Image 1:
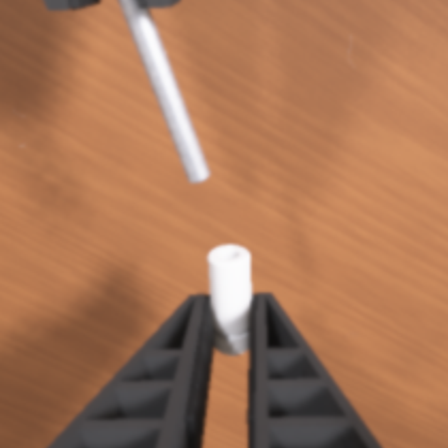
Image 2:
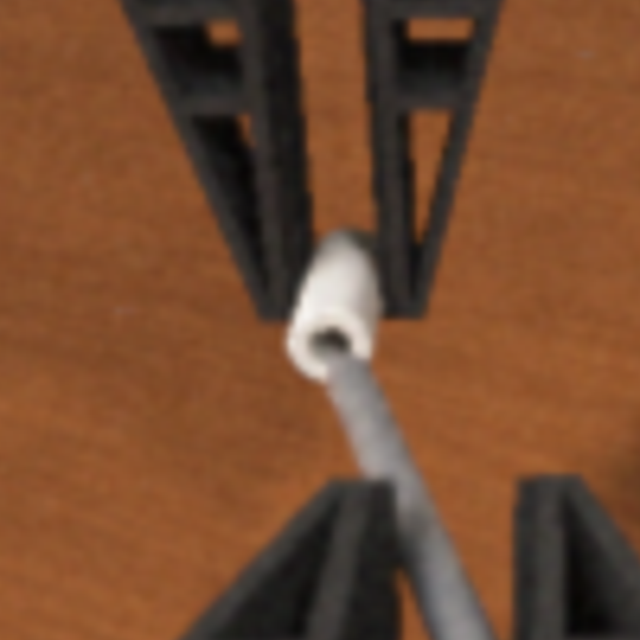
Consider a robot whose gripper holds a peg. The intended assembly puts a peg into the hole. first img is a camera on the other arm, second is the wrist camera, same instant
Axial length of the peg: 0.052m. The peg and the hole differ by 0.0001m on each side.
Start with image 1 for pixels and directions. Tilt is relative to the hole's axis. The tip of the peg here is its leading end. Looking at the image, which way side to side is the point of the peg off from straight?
Right
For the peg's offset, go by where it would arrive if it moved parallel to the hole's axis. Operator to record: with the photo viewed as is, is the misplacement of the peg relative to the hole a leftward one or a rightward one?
Leftward
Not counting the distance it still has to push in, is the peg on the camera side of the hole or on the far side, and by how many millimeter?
On the camera side, 6.2 mm.
